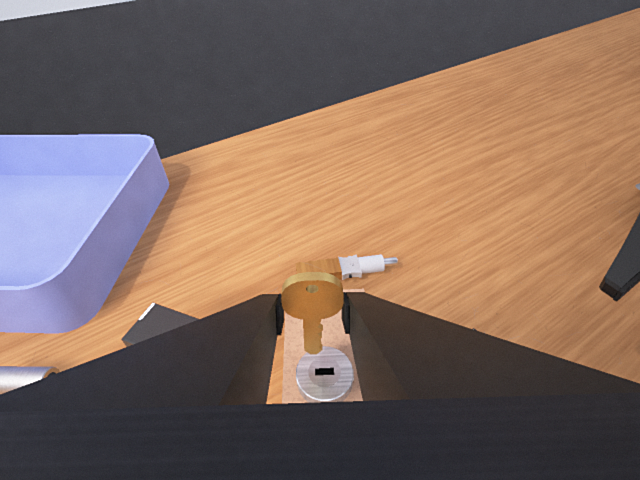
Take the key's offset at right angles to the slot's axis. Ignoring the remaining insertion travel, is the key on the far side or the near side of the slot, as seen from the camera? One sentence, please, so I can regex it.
It is on the far side.
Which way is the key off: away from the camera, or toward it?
away
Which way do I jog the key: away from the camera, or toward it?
toward
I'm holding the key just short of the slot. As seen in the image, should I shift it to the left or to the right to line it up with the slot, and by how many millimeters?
To the right, 4 mm
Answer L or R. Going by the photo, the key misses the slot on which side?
L
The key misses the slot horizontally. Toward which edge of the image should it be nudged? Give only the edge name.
right
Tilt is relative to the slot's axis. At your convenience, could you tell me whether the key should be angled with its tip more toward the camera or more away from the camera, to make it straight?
Away
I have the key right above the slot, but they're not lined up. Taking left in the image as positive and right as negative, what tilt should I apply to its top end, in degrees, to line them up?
1.6°
